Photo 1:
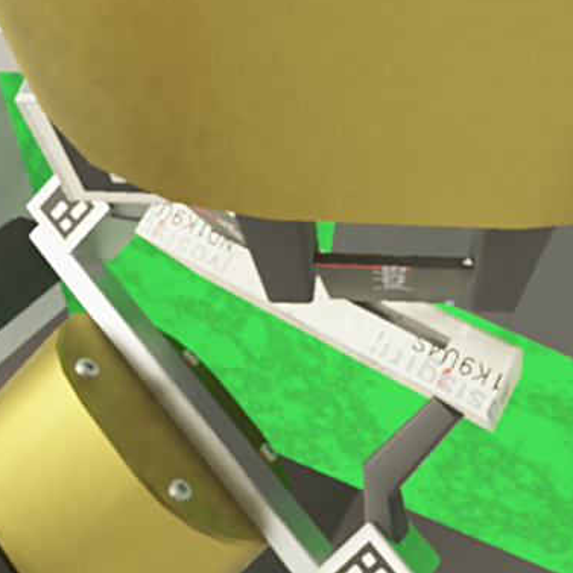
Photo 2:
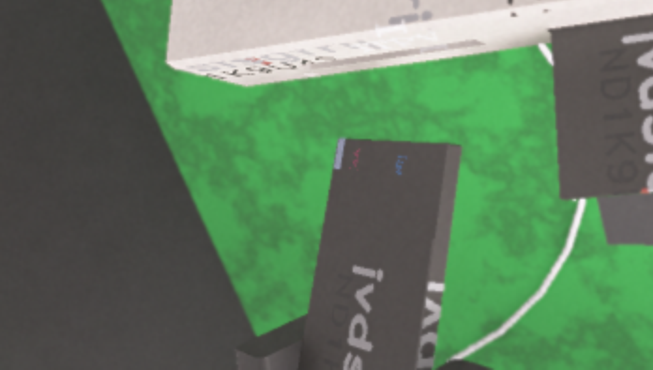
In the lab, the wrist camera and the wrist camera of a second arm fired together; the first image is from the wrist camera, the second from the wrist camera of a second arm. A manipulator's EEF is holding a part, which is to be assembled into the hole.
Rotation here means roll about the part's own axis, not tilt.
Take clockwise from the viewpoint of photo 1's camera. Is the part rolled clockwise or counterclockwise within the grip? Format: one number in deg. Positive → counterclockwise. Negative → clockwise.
0

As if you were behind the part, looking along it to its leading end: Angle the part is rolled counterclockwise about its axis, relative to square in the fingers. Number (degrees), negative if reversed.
0
